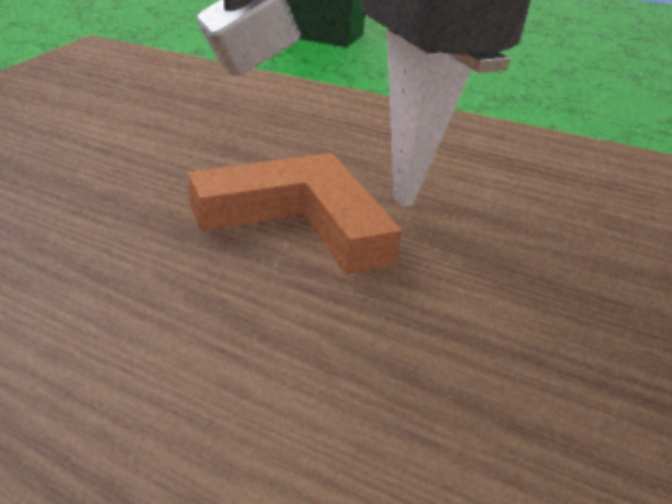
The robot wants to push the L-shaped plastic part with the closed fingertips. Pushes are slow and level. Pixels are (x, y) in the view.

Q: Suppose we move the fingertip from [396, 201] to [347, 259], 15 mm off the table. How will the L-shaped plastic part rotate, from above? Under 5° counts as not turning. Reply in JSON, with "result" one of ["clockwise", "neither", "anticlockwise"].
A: {"result": "clockwise"}
